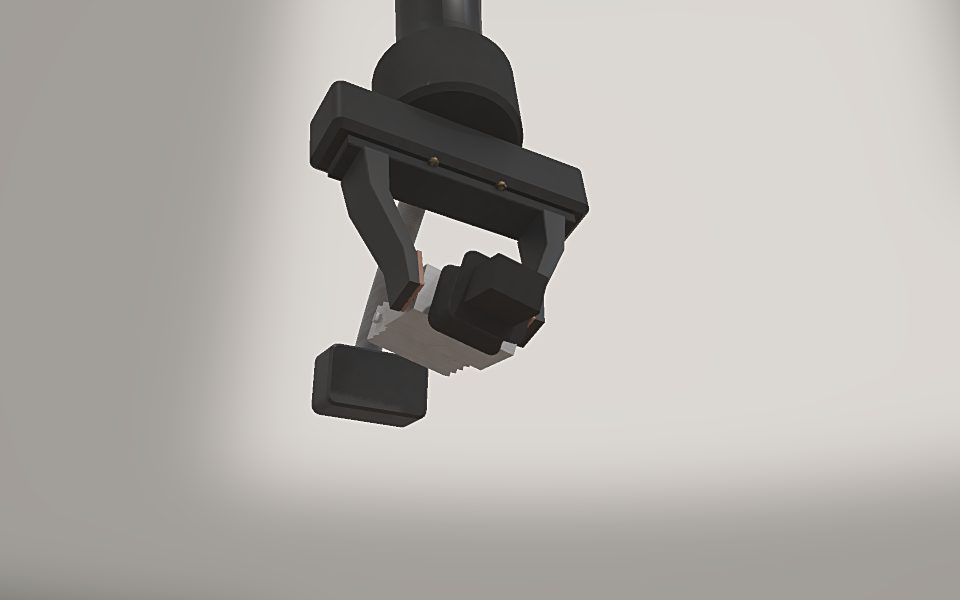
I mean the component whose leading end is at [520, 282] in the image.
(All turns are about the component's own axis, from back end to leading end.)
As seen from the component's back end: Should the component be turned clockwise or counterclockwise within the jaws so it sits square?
clockwise
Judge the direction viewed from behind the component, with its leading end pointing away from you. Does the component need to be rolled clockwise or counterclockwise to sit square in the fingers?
clockwise
